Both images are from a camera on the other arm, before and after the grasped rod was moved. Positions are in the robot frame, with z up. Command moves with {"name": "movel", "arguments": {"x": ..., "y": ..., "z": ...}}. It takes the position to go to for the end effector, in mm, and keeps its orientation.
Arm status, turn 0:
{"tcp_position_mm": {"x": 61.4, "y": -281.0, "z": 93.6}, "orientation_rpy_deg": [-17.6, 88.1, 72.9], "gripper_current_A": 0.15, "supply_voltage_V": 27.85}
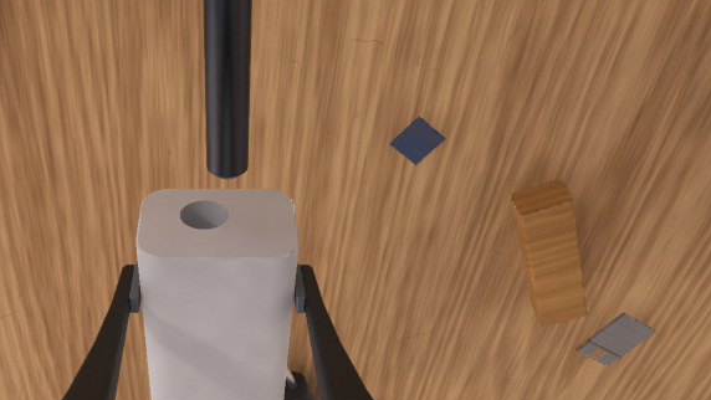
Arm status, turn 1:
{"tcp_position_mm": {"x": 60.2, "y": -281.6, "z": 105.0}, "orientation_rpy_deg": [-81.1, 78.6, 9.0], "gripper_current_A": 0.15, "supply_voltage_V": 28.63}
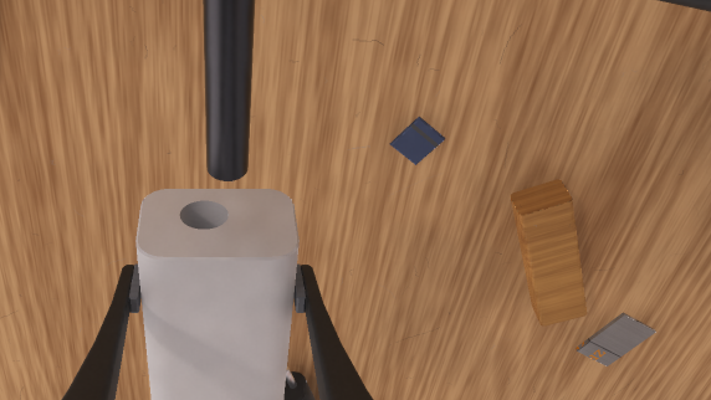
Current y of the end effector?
-281.6
